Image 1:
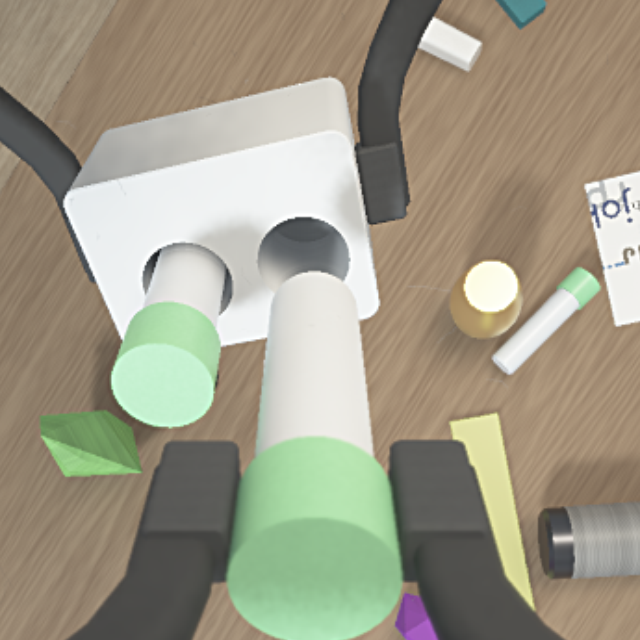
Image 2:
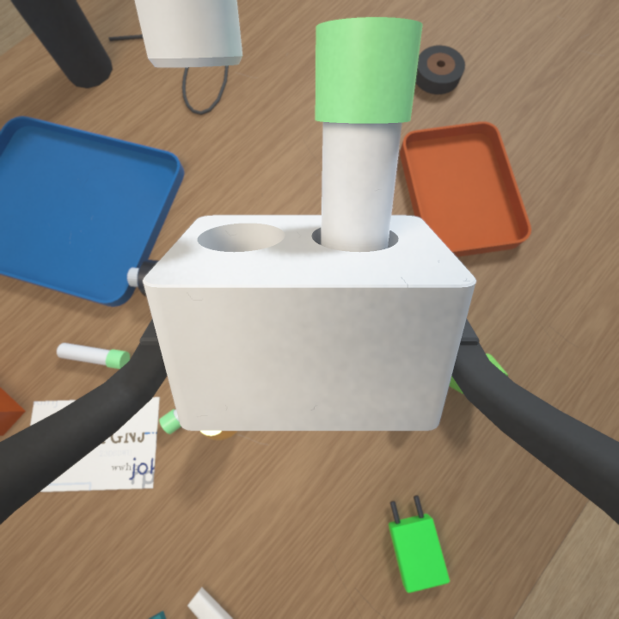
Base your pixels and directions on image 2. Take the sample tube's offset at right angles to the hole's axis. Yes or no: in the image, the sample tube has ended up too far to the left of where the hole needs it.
Yes
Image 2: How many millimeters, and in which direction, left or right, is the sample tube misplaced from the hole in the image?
4.0 mm, left
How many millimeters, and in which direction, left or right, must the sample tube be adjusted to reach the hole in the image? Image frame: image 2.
4.0 mm, right
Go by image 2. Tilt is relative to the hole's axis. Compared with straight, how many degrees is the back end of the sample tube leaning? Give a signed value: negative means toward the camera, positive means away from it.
-5°
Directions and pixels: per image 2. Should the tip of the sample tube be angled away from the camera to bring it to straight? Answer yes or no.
no
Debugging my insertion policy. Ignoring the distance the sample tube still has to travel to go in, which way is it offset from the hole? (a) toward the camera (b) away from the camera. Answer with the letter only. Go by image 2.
a
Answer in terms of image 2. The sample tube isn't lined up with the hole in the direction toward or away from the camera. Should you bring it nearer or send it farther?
Farther
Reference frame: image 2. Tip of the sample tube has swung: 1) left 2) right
2
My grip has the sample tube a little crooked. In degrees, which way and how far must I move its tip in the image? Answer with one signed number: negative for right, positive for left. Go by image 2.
2°
